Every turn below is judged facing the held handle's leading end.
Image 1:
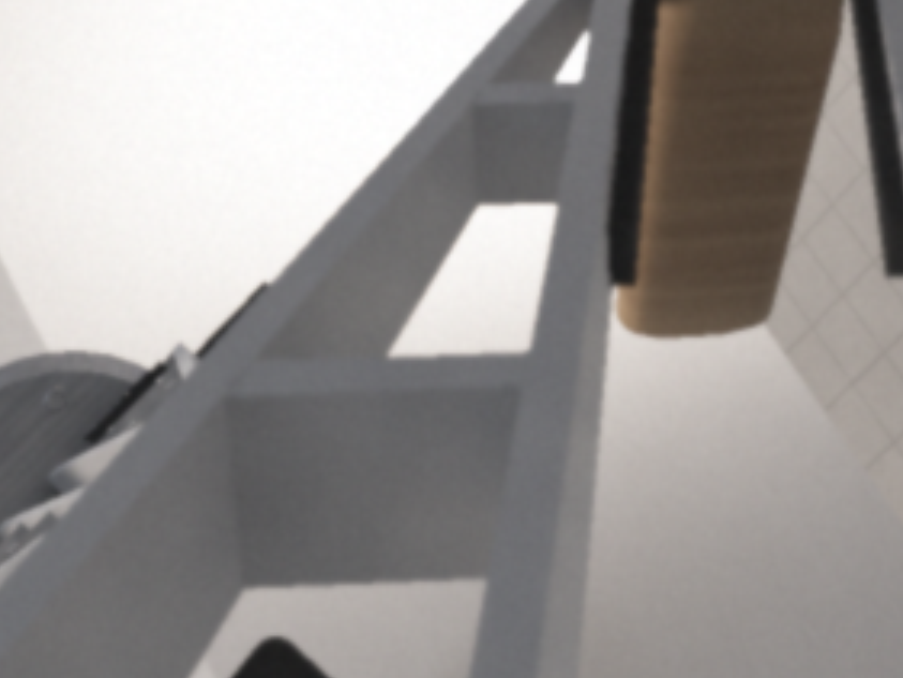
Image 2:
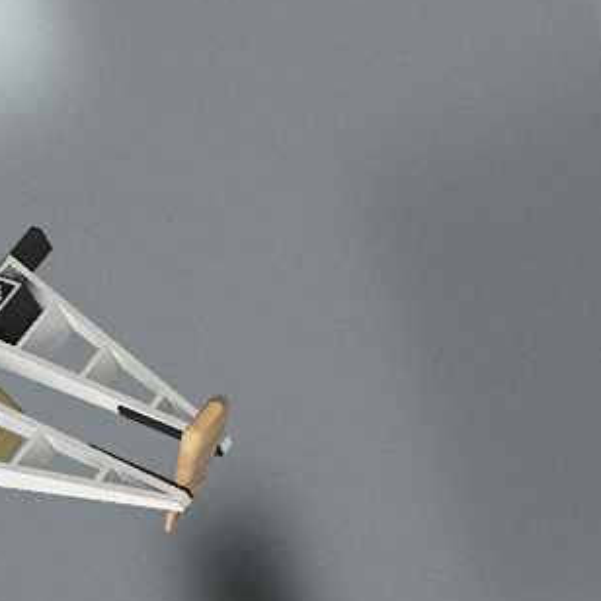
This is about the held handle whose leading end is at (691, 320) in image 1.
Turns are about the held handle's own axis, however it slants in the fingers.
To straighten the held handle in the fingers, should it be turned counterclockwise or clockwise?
counterclockwise
